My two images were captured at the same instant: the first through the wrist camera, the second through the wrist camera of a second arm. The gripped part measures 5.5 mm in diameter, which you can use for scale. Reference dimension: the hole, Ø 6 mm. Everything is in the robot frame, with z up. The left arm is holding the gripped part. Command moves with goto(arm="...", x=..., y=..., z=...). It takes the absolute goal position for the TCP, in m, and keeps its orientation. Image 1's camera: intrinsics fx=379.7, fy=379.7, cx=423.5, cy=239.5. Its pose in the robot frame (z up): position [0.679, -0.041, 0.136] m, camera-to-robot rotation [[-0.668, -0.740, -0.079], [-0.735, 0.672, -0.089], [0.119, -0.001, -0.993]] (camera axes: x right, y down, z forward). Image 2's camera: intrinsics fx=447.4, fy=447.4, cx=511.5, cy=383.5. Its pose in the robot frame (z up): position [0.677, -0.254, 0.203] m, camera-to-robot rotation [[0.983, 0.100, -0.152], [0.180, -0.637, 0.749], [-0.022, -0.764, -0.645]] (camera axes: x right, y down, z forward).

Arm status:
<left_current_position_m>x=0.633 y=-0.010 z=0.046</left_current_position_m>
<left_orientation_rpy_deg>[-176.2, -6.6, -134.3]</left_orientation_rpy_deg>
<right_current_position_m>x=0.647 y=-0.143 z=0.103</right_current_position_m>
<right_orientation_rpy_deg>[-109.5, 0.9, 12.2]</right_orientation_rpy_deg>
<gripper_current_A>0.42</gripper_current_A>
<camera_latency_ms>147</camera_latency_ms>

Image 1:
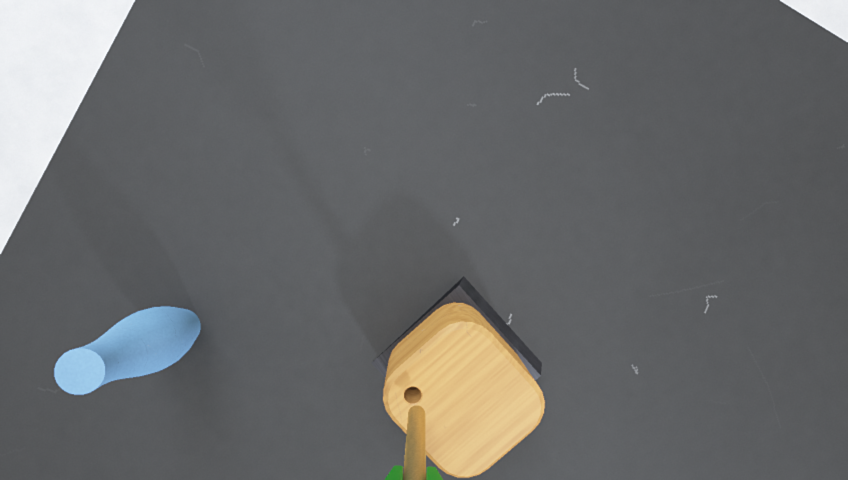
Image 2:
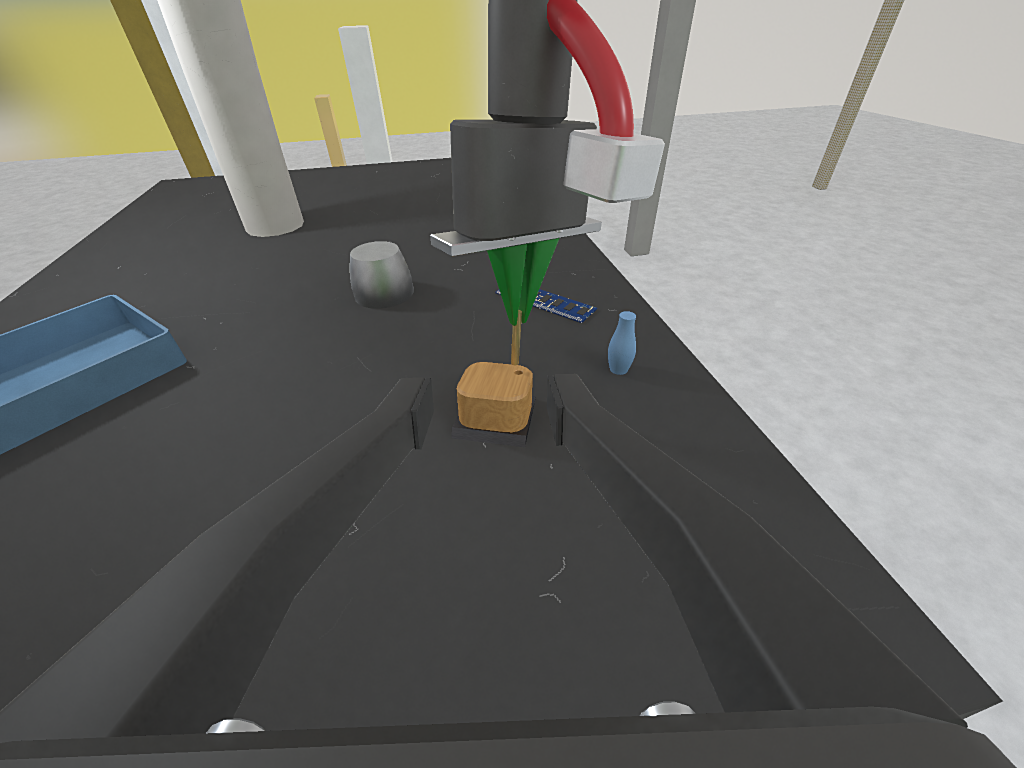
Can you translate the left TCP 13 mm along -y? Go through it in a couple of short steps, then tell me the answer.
Now at x=0.633 y=-0.010 z=0.046
Move by x=0.000 y=-0.013 z=0.000
x: 0.633 + 0.000 = 0.633
y: -0.010 - 0.013 = -0.023
z: 0.046 + 0.000 = 0.046
Final answer: goto(arm="left", x=0.633, y=-0.023, z=0.046)
